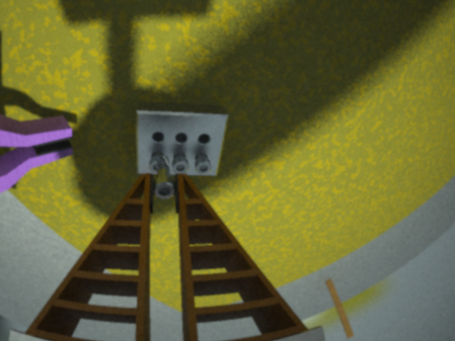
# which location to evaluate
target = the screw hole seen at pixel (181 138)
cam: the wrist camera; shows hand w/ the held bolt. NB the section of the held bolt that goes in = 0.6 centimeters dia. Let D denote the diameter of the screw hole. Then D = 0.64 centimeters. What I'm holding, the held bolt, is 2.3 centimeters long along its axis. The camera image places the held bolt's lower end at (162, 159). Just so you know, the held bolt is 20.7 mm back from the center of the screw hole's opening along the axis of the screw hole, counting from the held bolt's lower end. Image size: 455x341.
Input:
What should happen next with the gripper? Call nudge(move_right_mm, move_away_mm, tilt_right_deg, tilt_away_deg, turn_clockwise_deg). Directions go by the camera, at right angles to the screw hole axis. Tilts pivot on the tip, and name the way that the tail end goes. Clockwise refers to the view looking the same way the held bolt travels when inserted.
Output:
nudge(10.1, 1.1, -2, 1, 0)
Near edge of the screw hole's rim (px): (181, 133)
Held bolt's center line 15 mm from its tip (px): (163, 179)
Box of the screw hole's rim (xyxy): [175, 133, 187, 143]
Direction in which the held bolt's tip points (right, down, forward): [-0.08, -0.50, 0.86]
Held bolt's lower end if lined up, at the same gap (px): (183, 160)
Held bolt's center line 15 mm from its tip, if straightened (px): (162, 179)
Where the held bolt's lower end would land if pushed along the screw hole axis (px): (163, 137)
